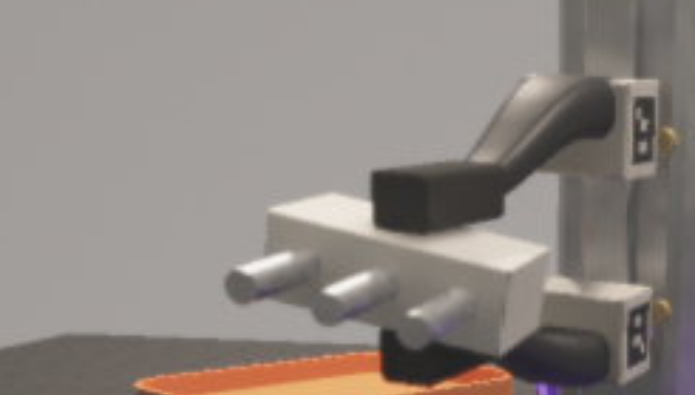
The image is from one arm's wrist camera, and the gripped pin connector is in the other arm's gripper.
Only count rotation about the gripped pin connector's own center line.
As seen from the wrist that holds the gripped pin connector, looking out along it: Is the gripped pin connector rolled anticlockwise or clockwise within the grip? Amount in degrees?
Anticlockwise, 10 degrees
